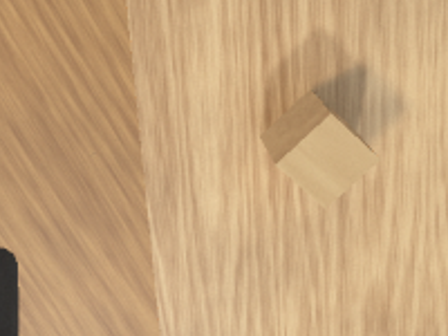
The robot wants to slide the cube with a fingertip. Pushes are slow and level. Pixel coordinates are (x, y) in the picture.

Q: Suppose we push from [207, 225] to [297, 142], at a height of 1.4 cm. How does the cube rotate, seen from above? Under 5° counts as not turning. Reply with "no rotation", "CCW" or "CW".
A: CW
